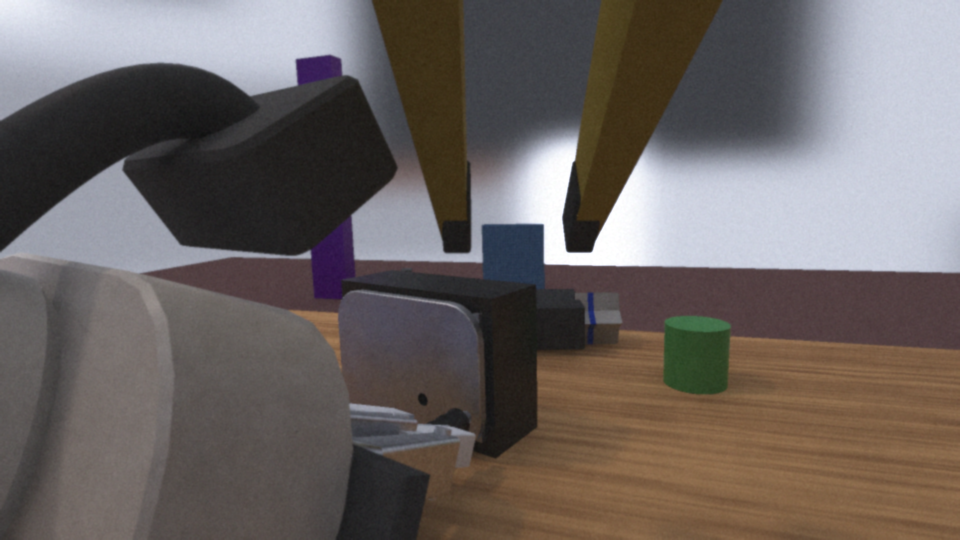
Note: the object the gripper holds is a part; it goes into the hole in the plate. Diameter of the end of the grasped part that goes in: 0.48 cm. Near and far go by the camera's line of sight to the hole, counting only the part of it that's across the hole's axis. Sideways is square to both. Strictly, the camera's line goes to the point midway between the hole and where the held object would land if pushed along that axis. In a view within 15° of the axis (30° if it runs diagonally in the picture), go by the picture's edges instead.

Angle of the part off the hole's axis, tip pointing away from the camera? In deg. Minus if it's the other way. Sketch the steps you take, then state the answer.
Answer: If it were straight, the part would be seen about 45° from end-on
It's seen about 40° from end-on
Its tail end leans 45 - 40 = 5° closer to the camera, so its tip points farther from the camera
So: 5
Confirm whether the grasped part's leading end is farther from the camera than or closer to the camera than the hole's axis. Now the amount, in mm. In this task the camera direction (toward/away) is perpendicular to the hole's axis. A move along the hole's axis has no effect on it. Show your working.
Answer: Tip at (466, 417), hole at (422, 399)
Gap along the axis ≈ 3.7 mm
Pushed straight in, it lands at (472, 413)
Its miss has a component of 38.1 px closer to the camera
Scale that way ≈ 1.85 px/mm
Offset = 38.1 / 1.85 = 20.6 mm
So: 20.6 mm closer
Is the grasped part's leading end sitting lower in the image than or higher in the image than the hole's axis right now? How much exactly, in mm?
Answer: 13.5 mm lower
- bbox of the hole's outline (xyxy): [417, 393, 427, 405]
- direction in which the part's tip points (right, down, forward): [0.53, -0.11, 0.84]
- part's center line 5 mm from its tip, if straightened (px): (457, 422)
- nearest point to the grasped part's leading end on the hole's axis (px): (416, 402)
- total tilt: 4°
